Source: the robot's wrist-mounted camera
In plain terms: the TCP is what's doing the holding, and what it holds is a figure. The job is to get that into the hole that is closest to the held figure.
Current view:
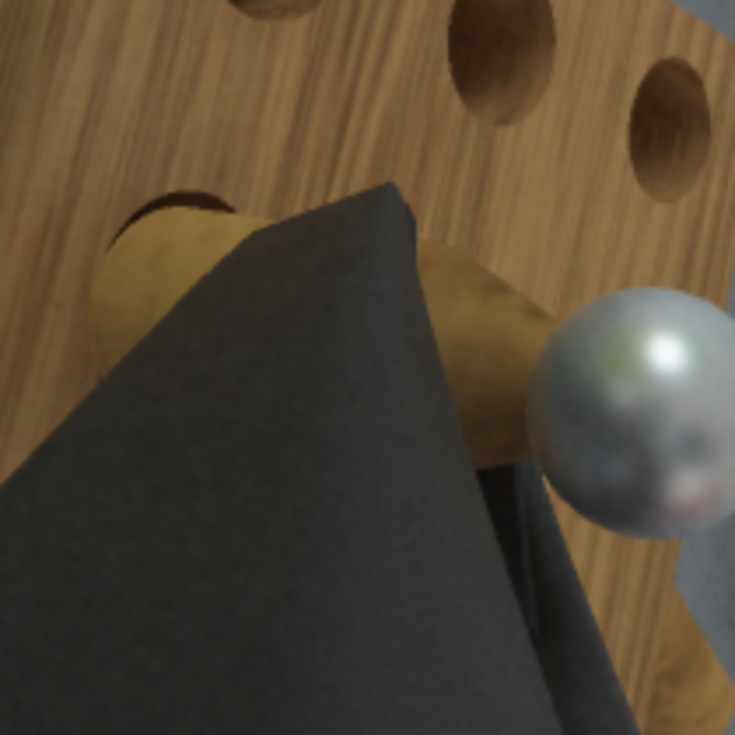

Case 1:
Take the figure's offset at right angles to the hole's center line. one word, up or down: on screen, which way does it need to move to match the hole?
up
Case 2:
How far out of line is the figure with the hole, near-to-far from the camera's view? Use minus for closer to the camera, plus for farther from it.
-1.3 mm
